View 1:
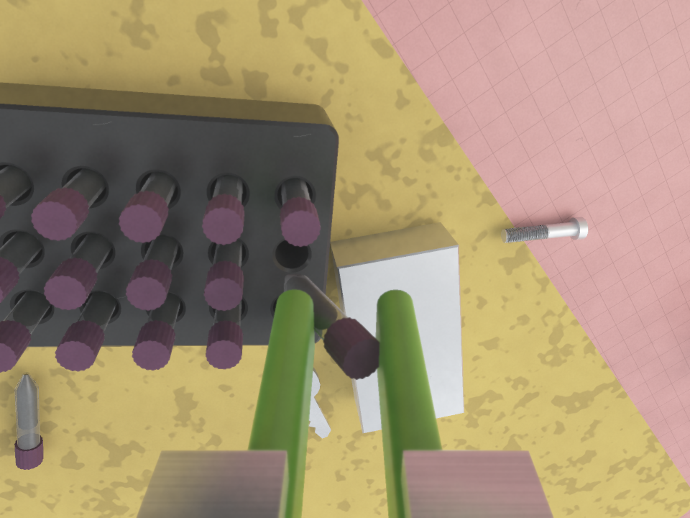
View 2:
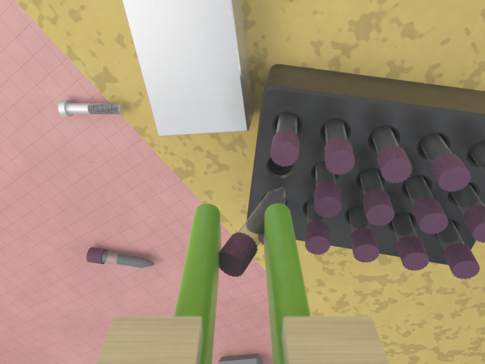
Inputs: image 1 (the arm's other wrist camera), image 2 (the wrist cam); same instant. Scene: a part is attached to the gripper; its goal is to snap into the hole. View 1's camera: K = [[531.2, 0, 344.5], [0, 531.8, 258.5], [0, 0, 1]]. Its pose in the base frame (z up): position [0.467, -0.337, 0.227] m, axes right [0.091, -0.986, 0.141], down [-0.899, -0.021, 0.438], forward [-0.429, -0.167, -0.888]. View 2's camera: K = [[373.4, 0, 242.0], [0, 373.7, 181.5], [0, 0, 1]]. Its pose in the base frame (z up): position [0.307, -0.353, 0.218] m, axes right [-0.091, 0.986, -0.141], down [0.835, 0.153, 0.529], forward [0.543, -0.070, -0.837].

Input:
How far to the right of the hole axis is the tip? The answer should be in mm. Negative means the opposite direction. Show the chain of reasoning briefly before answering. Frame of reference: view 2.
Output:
Tip at x=282, y=189, hole at x=280, y=166
Gap along the axis ≈ 17.5 mm
Pushed straight in, it lands at x=284, y=168
Its miss has a component of 4.6 px to the right
Scale that way ≈ 2.2 px/mm
Offset = 4.6 / 2.2 = 2.1 mm
Answer: 2.1

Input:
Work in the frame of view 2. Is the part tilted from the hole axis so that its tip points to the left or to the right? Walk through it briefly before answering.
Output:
Tip at x=282, y=189
30 mm back along its center line: x=251, y=233
If it were straight, that would be at x=278, y=236
The difference has a component of 26.8 px to the left
At about 2.82 px/mm, that's 26.8 / 2.82 = 9.5 mm
Its rear end leans asin(9.5 / 30) = 18° that way, so its tip points to the right
Answer: right

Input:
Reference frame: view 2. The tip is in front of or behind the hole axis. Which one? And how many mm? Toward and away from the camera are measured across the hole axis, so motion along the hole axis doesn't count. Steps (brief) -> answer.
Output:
View 2: tip at x=282, y=189, hole at x=280, y=166
View 1: tip at x=288, y=277, hole at x=292, y=255
Let g be the gap along the axis, d the offset away from view 2's camera, and s the offset to the right in view 2
s ≈ 2.1 mm
In view 2 it looks 9.5 mm out along the axis: 0.5 g + 0.87 d - 0.01 s = 9.5
In view 1 it looks 6.5 mm out along the axis: 0.43 g - 0.9 d - 0.09 s = 6.5
Solving: g = 17.5 mm, d = 0.9 mm
Answer: behind, 0.9 mm

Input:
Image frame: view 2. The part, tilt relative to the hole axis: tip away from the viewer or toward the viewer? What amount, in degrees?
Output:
toward, 3 degrees
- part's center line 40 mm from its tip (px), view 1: x=349, y=344
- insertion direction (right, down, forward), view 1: [-0.14, -0.44, 0.89]
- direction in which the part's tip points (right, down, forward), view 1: [-0.45, -0.36, 0.82]
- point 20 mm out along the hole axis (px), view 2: x=277, y=190
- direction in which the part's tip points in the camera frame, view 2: [0.45, -0.51, 0.73]
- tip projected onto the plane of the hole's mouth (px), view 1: x=285, y=252

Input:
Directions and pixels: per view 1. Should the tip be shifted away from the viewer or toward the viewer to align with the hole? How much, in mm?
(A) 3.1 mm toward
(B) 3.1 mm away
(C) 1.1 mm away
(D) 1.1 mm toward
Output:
C

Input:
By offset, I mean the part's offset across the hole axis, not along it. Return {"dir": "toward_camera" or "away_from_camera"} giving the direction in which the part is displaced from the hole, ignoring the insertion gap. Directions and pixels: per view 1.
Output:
{"dir": "toward_camera"}

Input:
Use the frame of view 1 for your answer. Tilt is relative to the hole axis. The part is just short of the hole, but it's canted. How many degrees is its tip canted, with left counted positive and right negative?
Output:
+19°
